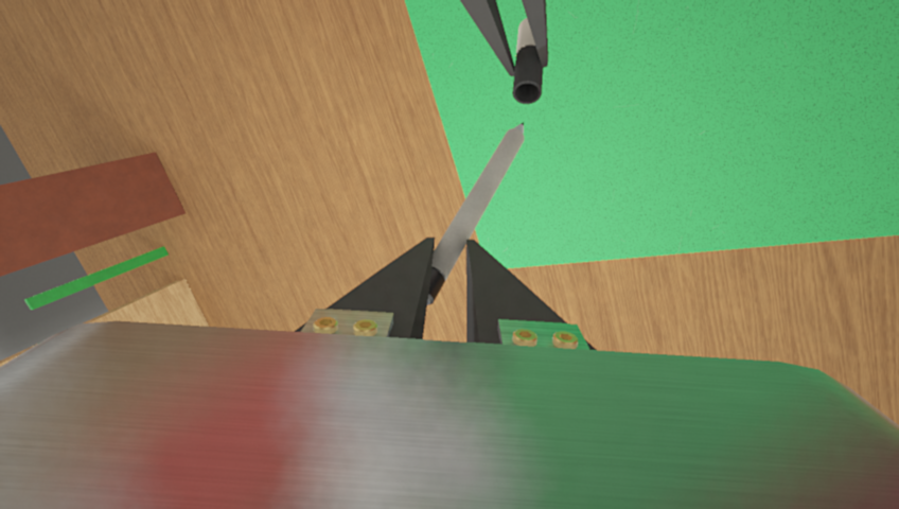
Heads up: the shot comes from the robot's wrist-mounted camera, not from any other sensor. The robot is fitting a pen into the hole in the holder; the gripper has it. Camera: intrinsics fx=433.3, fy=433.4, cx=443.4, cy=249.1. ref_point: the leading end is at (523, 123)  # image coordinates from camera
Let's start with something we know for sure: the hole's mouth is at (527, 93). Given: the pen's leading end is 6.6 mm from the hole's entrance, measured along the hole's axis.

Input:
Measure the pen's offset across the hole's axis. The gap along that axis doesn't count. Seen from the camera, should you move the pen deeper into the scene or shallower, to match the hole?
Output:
Shallower
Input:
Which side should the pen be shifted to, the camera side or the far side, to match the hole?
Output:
The camera side, 15.7 mm.
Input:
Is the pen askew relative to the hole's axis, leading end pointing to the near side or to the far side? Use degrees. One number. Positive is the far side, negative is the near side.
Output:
10
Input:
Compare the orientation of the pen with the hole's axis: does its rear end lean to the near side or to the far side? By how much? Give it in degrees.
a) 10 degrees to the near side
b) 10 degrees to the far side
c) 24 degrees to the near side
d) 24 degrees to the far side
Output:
a
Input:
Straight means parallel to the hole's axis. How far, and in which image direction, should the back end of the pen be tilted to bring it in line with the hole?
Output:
16° to the right
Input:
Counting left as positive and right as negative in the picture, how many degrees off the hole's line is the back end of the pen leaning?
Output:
16°
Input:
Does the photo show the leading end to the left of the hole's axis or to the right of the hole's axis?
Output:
left
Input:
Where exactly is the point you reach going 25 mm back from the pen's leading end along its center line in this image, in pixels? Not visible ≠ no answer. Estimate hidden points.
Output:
(508, 148)
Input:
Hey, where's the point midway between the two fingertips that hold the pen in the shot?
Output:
(450, 243)
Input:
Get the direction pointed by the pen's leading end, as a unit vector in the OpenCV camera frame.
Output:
[0.42, -0.71, 0.56]
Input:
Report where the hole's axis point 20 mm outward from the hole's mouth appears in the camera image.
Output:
(525, 119)
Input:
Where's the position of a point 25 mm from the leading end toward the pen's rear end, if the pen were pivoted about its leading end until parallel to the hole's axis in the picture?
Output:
(520, 156)
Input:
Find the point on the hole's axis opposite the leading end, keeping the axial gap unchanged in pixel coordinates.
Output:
(526, 101)
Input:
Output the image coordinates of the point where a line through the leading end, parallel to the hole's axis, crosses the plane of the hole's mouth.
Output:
(523, 114)
